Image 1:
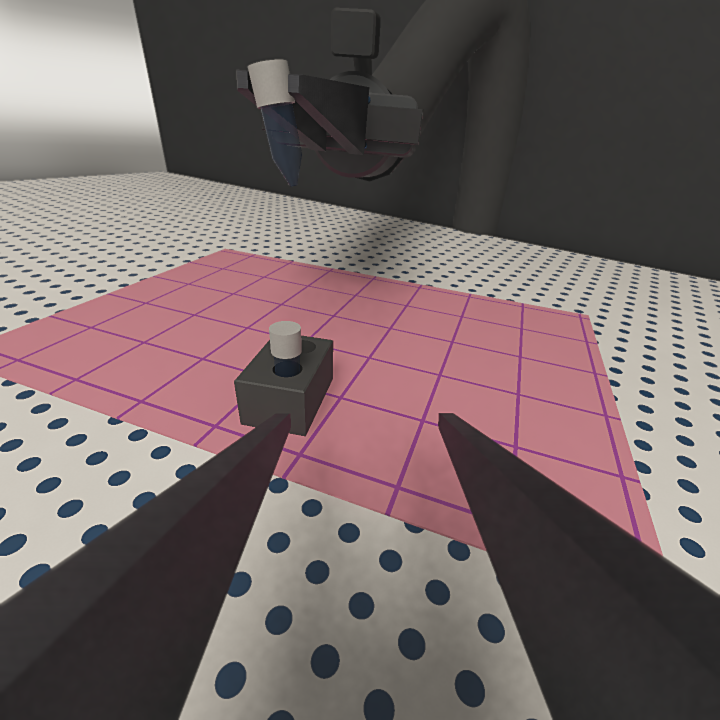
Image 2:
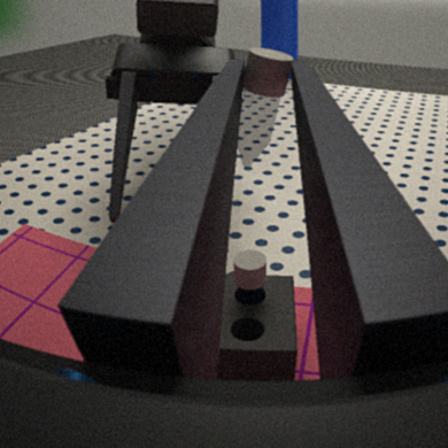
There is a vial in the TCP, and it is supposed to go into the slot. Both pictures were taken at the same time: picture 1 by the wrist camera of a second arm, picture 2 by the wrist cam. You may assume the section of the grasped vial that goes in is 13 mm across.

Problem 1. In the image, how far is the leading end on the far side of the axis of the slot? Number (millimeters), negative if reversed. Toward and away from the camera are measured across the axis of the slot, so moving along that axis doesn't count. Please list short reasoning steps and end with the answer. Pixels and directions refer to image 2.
Image 2: leading end at (246, 165), slot at (247, 329)
Image 1: leading end at (293, 185), slot at (302, 346)
Let g be the gap along the axis, d the offset away from image 2's camera, and s the offset to the right in image 2
s ≈ 0.0 mm
In image 2 it looks 60.8 mm out along the axis: 0.66 g + 0.75 d = 60.8
In image 1 it looks 72.5 mm out along the axis: 0.86 g - 0.48 d + 0.14 s = 72.5
Solving: g = 86.9 mm, d = 4.6 mm
Final answer: 4.6
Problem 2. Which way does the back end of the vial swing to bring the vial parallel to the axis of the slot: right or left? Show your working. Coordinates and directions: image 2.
Leading end at (246, 165)
30 mm back along its center line: (263, 90)
If it were straight, that would be at (246, 89)
The difference has a component of 16.6 px right
At about 2.84 px/mm, that's 16.6 / 2.84 = 5.8 mm
Its back end leans asin(5.8 / 30) = 11° that way, so its leading end points left
Final answer: Left
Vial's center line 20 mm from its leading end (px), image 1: (282, 134)
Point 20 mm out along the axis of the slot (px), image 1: (301, 315)
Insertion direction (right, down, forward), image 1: [-0.06, 0.84, 0.54]
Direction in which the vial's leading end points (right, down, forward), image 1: [0.14, 0.84, 0.52]
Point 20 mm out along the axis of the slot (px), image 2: (247, 300)
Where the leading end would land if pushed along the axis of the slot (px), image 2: (247, 321)
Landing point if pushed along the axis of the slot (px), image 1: (300, 351)
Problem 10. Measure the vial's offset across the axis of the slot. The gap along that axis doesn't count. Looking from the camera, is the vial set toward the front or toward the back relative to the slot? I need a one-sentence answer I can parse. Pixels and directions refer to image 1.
It is set toward the front.
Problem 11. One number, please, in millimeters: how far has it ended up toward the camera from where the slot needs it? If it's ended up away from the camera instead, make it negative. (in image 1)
+4.9 mm
